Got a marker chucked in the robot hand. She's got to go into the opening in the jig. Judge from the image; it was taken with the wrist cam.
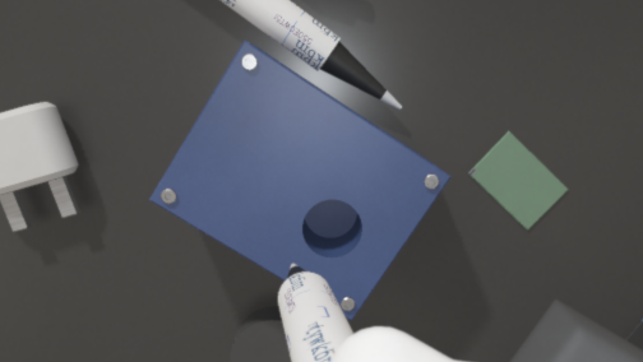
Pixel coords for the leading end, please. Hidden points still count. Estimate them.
[293, 265]
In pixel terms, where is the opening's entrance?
[332, 228]
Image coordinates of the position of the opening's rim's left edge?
[302, 229]
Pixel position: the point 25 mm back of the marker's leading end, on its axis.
[300, 285]
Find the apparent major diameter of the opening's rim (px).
60 px
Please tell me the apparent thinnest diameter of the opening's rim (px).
58 px
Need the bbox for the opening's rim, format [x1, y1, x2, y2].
[302, 199, 362, 257]
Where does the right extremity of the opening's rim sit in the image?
[362, 228]
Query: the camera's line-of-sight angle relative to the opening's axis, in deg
14°
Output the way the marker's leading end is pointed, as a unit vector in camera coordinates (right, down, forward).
[-0.17, -0.20, 0.96]
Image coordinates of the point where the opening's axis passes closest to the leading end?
[333, 236]
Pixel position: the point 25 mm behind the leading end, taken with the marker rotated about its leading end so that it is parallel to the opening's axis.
[290, 287]
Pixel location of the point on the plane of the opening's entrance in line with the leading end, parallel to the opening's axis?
[294, 256]
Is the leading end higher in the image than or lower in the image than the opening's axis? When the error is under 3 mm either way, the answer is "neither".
Lower
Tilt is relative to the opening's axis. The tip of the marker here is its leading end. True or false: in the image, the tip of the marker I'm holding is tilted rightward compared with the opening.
False
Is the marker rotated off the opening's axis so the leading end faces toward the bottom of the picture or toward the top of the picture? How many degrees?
Down, 1°
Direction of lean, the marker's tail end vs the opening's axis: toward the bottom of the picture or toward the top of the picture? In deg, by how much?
Up, 1°
